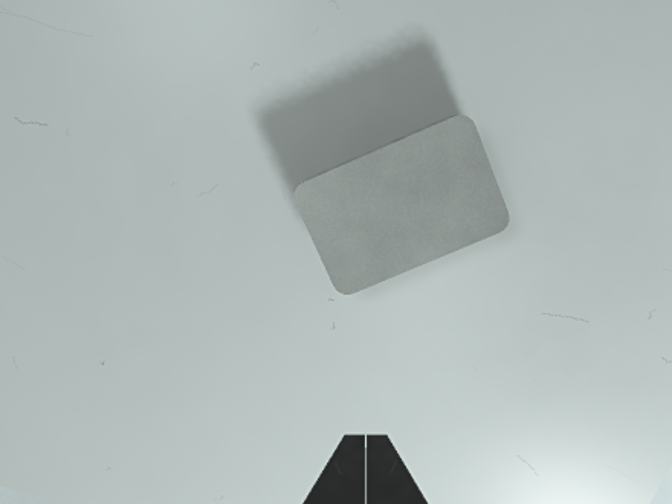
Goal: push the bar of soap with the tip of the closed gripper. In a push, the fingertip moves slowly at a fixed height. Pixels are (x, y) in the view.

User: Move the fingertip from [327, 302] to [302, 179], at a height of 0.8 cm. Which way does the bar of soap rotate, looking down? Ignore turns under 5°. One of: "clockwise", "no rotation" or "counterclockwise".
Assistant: clockwise
